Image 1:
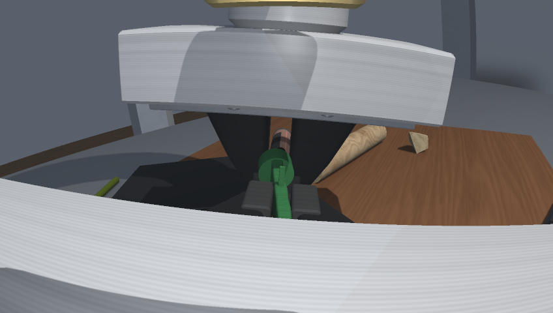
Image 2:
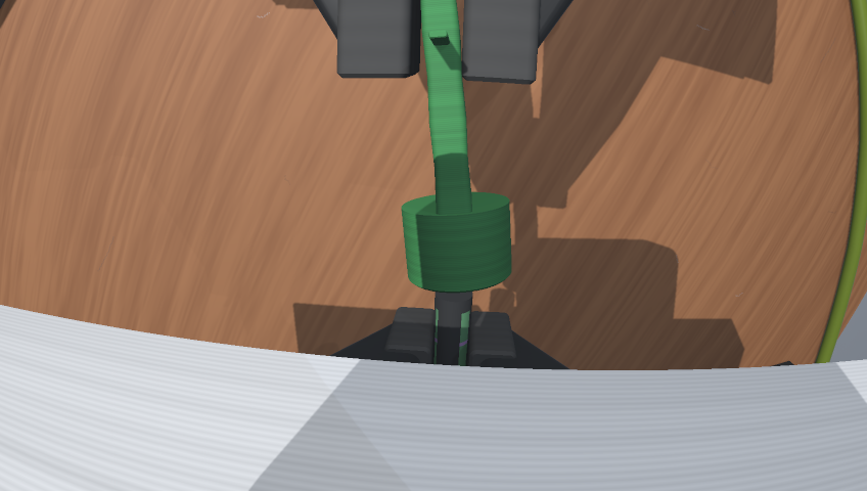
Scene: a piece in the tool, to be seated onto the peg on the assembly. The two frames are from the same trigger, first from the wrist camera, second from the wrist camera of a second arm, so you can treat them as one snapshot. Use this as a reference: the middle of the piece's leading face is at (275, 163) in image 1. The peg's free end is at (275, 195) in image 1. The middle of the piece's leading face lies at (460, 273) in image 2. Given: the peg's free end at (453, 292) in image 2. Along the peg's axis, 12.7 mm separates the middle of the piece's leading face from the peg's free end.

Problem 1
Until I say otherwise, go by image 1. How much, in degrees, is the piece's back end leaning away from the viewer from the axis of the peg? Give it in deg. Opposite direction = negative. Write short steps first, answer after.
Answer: If it were straight, the piece would be seen about 21° from end-on
It's seen about 26° from end-on
Its back end leans 26 - 21 = 5° away from the viewer, so its leading end points toward the viewer
So: 5
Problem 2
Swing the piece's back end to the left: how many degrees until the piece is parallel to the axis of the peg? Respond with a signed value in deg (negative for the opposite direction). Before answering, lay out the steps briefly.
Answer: Leading end at (275, 163)
30 mm back along its center line: (280, 209)
If it were straight, that would be at (268, 201)
The difference has a component of 12.8 px to the right
At about 3.59 px/mm, that's 12.8 / 3.59 = 3.6 mm
Its back end leans asin(3.6 / 30) = 7° that way, so its leading end points to the left
So: 7
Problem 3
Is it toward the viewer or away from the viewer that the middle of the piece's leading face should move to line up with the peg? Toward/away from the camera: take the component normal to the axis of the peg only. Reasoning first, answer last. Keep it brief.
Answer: Image 1: leading end at (275, 163), peg at (275, 195)
Image 2: leading end at (460, 273), peg at (453, 292)
Let g be the gap along the axis, d the offset away from image 1's camera, and s the offset to the right in image 1
s ≈ -1.8 mm
In image 1 it looks -11.7 mm out along the axis: 0.45 g + 0.89 d + 0.01 s = -11.7
In image 2 it looks 2.3 mm out along the axis: 0.89 g + 0.46 d + 0.03 s = 2.3
Solving: g = 12.8 mm, d = -19.6 mm
So: away
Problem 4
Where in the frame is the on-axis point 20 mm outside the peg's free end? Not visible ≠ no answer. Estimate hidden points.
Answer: (272, 219)
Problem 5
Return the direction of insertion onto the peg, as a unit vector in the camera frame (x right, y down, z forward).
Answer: [0.05, -0.33, 0.94]
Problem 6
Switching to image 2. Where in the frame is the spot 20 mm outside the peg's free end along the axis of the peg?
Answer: (460, 173)
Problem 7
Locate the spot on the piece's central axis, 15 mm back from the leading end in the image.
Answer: (451, 145)
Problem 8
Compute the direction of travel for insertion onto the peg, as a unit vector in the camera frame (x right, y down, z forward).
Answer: [-0.03, 0.93, 0.37]
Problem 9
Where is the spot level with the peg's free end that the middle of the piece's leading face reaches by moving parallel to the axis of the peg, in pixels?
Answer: (454, 362)
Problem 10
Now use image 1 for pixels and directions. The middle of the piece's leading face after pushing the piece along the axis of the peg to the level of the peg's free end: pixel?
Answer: (276, 152)
